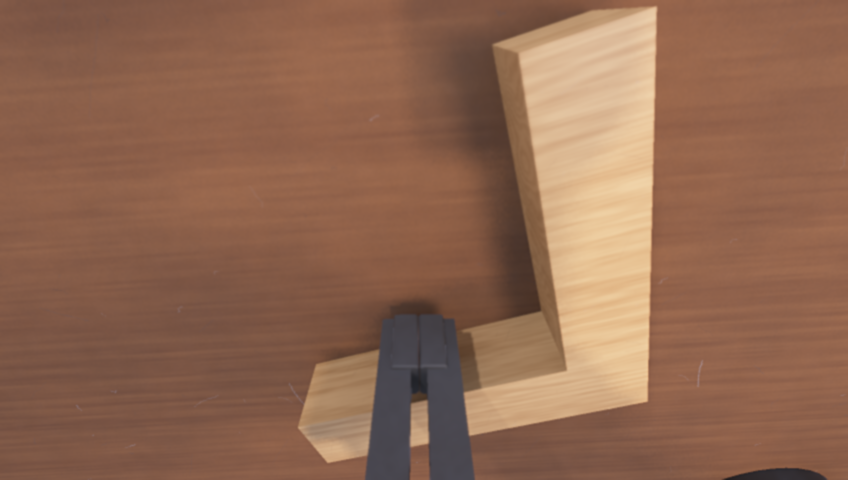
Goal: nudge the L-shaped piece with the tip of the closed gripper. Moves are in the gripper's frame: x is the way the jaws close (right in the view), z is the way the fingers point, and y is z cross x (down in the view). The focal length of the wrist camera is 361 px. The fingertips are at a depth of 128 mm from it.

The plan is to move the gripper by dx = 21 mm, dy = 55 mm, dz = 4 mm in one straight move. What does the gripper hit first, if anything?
The L-shaped piece

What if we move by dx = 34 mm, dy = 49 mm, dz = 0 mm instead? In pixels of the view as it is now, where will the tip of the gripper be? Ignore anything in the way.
(498, 411)
